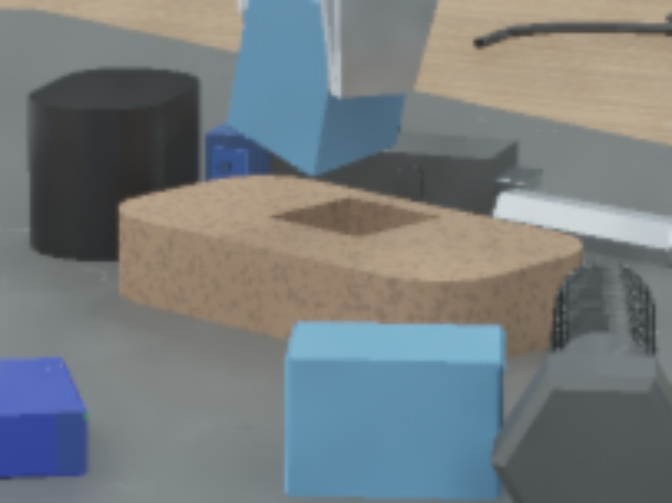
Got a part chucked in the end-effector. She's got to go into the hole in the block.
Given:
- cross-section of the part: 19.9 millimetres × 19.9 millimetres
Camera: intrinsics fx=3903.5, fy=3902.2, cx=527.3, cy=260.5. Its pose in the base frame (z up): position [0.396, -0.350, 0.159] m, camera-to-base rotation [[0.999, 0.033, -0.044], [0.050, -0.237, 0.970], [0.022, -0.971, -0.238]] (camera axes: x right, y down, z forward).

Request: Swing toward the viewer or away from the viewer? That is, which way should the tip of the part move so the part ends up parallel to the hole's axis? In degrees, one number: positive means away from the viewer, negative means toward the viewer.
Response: -17

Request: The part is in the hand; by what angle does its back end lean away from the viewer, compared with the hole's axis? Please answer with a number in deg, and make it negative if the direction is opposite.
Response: -17

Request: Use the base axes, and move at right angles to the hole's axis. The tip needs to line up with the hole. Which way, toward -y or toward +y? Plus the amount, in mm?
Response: Unclear from this view: probably between 2.0 mm +y and 12.0 mm +y. I'd look again from closer, or from another side.

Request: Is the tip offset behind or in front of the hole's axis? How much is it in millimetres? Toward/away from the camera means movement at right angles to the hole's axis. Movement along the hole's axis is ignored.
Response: Can't tell exactly from this view: somewhere between 6.0 mm in front and 4.0 mm behind. A closer look or another angle would help.

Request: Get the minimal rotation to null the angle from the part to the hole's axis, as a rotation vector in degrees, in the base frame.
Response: [-16, -10, 0]

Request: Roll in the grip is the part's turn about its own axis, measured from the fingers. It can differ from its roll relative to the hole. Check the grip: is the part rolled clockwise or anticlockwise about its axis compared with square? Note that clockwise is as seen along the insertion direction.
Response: anticlockwise

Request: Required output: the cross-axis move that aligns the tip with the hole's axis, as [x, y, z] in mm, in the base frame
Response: [7.0, 3.5, 0.0]

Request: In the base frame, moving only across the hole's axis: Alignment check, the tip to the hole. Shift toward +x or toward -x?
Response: +x

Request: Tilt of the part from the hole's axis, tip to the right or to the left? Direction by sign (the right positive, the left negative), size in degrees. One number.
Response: -9

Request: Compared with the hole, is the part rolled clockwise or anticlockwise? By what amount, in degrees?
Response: 0°
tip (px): (311, 138)
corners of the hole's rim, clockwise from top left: (265, 216), (350, 197), (442, 216), (359, 237)
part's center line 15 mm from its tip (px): (325, 58)
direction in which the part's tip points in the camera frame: [-0.18, 0.85, 0.49]
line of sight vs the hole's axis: 77°

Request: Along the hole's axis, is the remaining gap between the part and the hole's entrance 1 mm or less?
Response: no
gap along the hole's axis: 13.9 mm
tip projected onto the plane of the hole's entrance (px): (310, 220)
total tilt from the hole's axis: 19°
